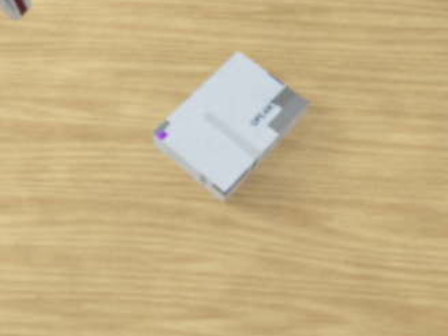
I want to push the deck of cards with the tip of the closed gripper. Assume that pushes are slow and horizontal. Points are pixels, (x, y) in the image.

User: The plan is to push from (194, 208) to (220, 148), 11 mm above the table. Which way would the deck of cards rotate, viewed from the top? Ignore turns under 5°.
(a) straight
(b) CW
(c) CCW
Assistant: a

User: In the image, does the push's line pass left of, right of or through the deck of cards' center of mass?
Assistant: Through it

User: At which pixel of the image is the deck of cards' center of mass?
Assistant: (231, 123)

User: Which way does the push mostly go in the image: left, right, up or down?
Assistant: up
